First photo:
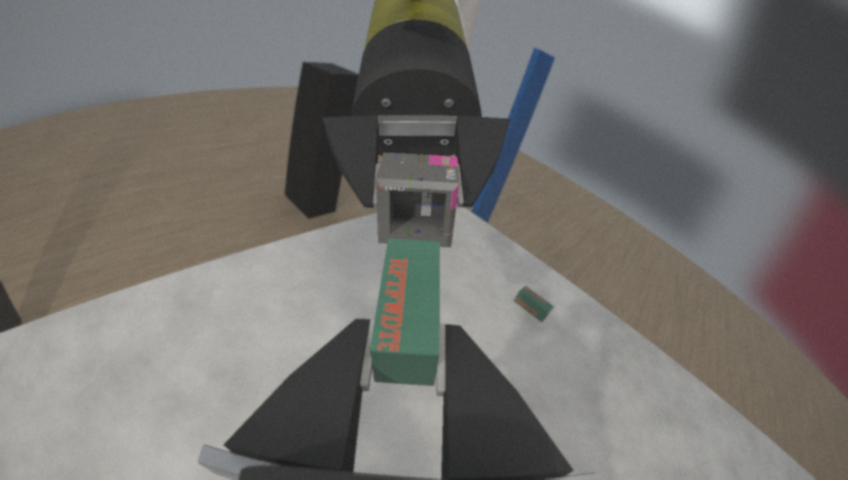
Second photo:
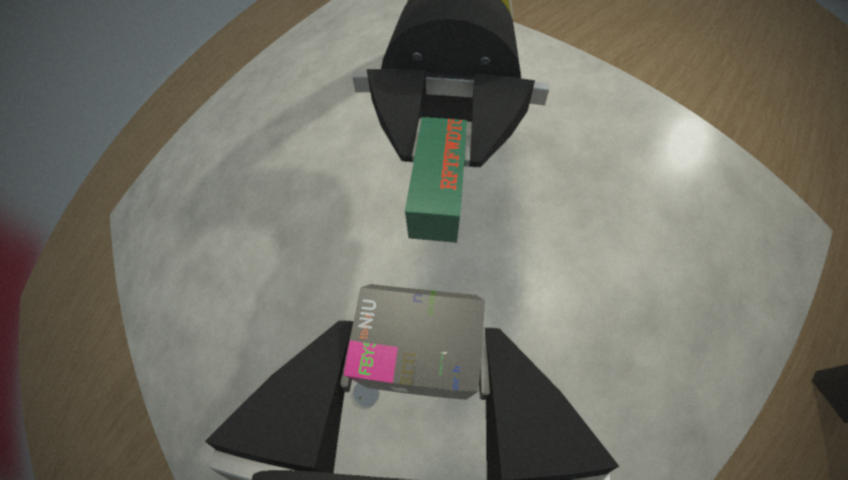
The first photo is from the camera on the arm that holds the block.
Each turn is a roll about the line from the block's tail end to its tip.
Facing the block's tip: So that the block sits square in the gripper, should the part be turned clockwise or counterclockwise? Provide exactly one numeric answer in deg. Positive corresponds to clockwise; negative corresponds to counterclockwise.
0

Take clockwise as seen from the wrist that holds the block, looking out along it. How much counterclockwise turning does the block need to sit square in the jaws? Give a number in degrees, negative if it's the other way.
0
